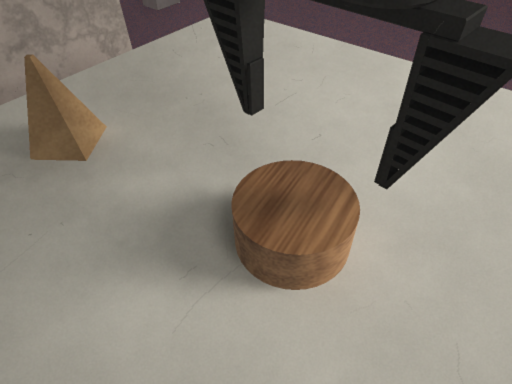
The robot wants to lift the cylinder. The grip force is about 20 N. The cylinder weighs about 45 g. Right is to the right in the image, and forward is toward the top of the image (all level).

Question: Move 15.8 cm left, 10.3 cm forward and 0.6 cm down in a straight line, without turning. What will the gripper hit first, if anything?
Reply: Nothing
